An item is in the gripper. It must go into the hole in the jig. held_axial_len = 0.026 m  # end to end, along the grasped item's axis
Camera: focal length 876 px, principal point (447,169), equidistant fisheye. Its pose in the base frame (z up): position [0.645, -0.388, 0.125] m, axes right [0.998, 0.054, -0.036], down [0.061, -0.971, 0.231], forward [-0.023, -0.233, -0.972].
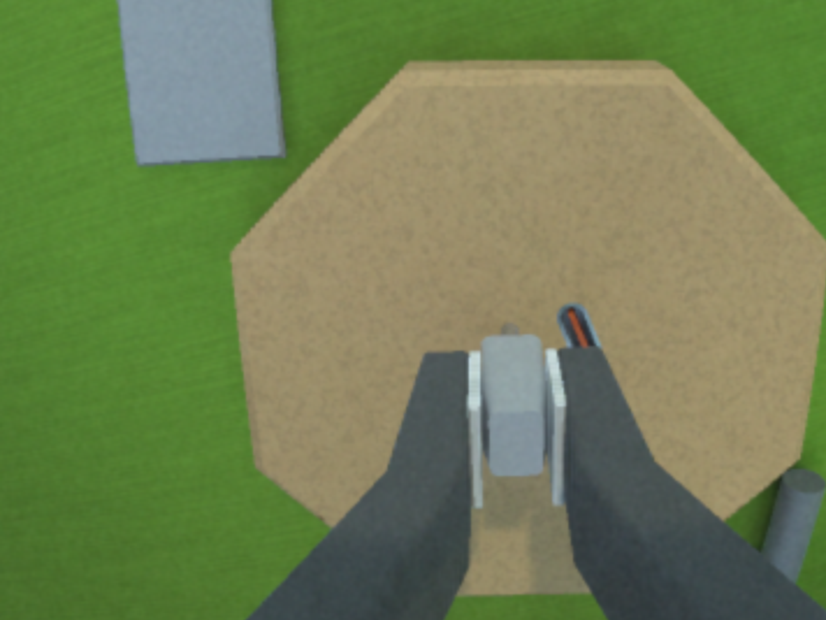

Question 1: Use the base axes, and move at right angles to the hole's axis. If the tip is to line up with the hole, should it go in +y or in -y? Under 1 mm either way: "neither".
+y

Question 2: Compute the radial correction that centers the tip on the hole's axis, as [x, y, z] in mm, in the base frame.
[9.6, 2.7, 0.0]

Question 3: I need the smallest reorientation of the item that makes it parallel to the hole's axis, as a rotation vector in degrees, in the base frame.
[0, 0, 0]

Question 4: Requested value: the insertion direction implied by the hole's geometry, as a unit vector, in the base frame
[0.00, 0.00, -1.00]

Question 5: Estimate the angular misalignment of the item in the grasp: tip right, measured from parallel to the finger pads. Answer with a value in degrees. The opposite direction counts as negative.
0

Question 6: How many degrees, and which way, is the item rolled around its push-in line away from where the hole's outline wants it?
21° clockwise.

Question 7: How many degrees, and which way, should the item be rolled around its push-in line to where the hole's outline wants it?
21° counterclockwise.

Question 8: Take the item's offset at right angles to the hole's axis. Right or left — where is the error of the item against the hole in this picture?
Left

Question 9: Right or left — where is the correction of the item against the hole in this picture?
Right
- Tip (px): (510,349)
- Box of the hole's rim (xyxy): [561, 306, 597, 362]
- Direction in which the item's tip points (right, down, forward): [0.04, -0.23, 0.97]
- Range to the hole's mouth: 12.4 cm

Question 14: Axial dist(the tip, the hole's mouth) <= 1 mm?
Yes
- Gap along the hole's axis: 0.2 mm
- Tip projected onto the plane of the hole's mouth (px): (509,348)
